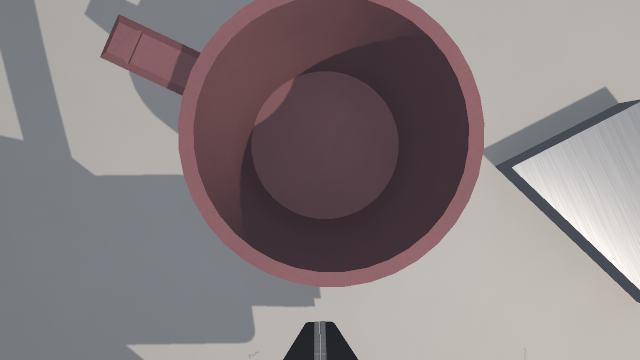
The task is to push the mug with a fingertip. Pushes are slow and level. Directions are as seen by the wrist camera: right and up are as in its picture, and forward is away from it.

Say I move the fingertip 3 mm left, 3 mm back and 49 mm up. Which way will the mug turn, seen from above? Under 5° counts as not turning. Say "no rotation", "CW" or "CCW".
no rotation
